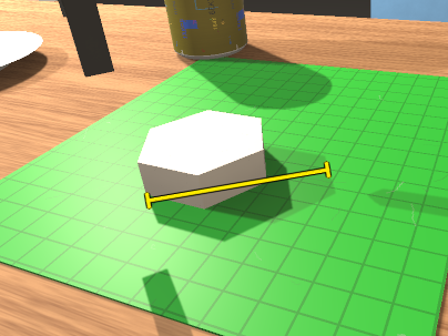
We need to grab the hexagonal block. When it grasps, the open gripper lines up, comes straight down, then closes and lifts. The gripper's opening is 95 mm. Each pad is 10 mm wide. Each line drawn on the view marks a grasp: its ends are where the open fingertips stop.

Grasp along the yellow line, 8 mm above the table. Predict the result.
A finger catches its edge, and pushes it aside.
